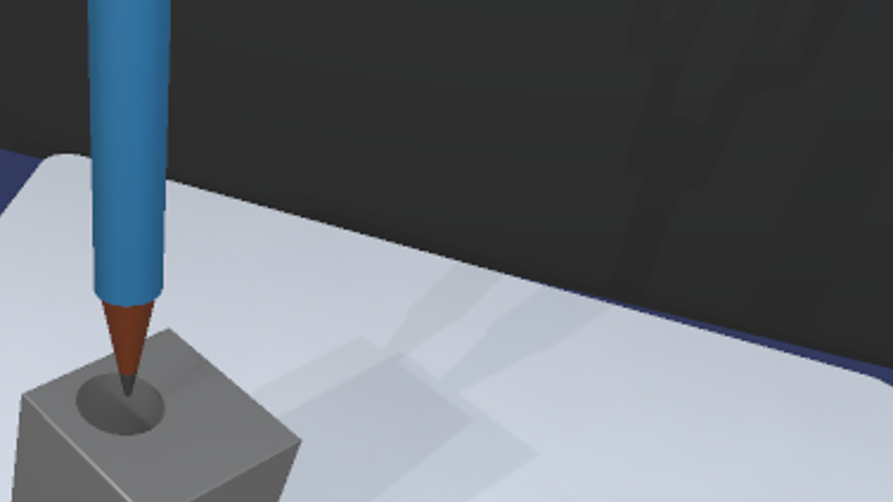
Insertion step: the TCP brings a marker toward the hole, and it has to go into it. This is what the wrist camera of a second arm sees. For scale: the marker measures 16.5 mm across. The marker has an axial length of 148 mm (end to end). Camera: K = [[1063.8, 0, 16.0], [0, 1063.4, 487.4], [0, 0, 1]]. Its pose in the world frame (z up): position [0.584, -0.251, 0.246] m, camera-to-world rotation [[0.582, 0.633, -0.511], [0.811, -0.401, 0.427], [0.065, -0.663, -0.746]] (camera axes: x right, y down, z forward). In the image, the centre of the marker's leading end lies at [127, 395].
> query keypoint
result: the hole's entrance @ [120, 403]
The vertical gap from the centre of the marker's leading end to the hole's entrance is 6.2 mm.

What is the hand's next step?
Swing the marker's tail end 9° right and 6° toward the camera, pivoting on its bottom. Shift the marker 3 mm away from the camera. Then slide it straight in.
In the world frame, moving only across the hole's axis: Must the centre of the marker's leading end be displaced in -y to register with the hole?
No
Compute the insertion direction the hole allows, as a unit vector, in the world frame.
[0.00, 0.00, -1.00]
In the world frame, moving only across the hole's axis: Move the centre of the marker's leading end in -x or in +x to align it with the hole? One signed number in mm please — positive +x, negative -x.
-3
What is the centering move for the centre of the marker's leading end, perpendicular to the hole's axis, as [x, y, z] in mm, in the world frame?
[-3.1, 1.2, 0.0]
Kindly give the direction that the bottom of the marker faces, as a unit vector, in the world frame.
[0.18, 0.03, -0.98]
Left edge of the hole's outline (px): [76, 395]
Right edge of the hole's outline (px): [164, 411]
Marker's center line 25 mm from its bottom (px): [128, 312]
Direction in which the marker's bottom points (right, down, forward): [0.07, 0.75, 0.66]
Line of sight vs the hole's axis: 47°
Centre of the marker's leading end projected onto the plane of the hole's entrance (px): [124, 412]
